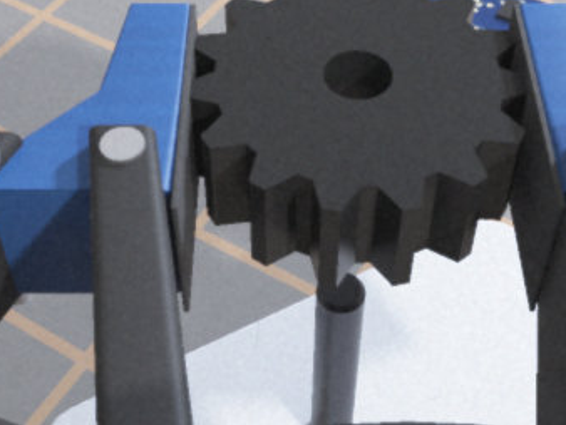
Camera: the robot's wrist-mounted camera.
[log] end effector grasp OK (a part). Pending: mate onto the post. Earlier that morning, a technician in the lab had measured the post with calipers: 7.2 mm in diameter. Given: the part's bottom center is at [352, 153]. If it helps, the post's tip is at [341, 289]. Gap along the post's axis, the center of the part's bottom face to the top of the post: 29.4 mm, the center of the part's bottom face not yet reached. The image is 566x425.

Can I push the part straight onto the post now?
Yes. It's lined up and straight, so slide it straight on.

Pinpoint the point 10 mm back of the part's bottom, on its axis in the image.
[356, 97]

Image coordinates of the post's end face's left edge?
[321, 287]

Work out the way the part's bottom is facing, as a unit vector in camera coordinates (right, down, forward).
[0.00, 0.70, 0.72]

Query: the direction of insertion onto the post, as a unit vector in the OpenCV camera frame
[0.00, 0.70, 0.71]

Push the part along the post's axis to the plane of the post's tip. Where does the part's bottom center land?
[342, 287]

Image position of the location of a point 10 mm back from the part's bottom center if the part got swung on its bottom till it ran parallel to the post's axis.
[356, 97]
